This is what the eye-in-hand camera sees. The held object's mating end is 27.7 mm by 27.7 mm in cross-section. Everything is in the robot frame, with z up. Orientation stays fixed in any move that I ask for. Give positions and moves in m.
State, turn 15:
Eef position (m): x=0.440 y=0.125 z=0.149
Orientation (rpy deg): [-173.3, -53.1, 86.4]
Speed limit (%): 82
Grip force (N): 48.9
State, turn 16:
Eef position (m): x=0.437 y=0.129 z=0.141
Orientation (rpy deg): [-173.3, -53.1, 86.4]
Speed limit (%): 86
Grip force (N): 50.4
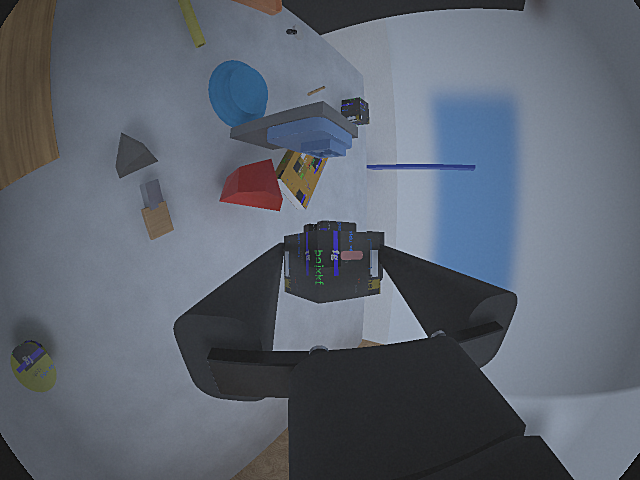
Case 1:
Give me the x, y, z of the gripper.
x=0.437 y=0.129 z=0.141
